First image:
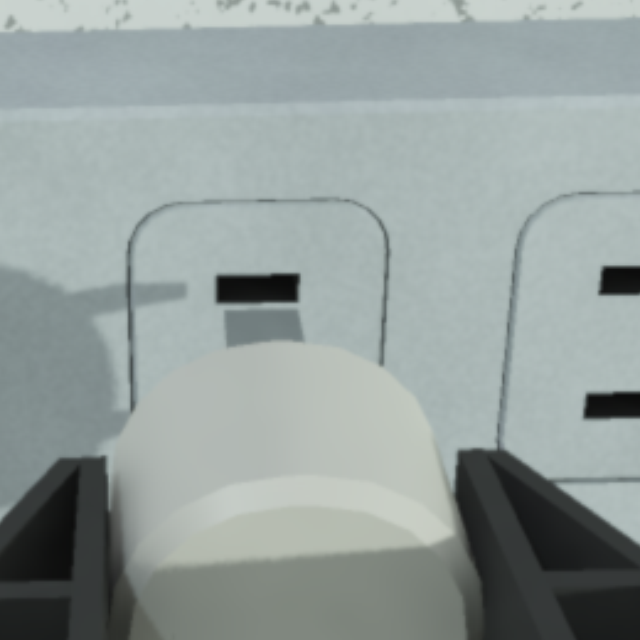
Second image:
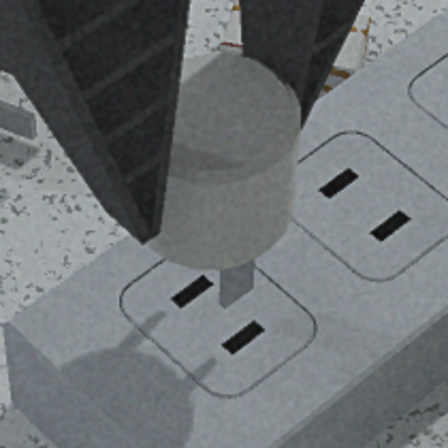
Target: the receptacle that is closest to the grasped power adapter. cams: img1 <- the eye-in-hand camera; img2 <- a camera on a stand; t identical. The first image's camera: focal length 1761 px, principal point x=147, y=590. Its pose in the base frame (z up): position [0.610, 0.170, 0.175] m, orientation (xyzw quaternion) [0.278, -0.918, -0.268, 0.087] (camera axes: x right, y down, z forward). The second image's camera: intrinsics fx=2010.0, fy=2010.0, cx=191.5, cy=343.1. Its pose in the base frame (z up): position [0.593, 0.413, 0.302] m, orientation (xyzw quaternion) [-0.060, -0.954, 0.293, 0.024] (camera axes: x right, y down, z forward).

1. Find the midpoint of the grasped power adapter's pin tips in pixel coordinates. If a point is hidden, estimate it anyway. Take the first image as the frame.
x=259, y=382

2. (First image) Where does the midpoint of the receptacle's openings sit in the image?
x=256, y=352

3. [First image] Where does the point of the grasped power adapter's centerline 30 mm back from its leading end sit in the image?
x=285, y=562

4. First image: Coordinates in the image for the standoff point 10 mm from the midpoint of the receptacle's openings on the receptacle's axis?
x=263, y=400

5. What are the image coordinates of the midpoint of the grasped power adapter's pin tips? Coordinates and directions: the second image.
x=209, y=274

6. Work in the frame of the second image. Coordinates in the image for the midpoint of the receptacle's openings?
x=217, y=314

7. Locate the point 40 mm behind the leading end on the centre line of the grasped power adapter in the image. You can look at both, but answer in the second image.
x=214, y=114

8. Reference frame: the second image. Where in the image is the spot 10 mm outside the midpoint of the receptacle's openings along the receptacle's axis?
x=218, y=279

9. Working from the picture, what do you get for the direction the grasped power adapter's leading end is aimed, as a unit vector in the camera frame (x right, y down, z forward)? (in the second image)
[-0.01, 0.56, 0.83]

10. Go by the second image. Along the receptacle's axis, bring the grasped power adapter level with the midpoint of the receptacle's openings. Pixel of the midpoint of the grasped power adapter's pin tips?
x=208, y=309

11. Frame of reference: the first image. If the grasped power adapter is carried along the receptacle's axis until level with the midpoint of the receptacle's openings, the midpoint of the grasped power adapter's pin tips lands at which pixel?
x=252, y=335

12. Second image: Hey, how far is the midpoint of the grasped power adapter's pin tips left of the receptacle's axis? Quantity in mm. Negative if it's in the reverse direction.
1.5

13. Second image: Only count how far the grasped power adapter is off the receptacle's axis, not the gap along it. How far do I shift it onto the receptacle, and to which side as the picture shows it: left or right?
1.5 mm to the right

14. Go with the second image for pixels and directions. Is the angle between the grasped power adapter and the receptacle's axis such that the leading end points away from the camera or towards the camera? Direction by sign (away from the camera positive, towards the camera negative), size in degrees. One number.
0.0

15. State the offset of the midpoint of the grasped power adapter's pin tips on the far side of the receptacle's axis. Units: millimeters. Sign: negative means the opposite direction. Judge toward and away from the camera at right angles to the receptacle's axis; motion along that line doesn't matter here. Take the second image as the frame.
1.0

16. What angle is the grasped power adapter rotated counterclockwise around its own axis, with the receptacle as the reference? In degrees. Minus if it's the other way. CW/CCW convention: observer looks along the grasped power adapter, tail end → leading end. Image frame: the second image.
-0.2

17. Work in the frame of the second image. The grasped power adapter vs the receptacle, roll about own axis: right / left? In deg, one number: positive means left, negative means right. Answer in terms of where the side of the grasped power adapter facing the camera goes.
0.2

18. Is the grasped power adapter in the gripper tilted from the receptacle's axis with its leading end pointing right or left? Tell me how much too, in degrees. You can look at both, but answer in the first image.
0.0°

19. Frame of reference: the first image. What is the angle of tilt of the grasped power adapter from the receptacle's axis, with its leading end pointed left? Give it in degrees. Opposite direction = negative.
0.0
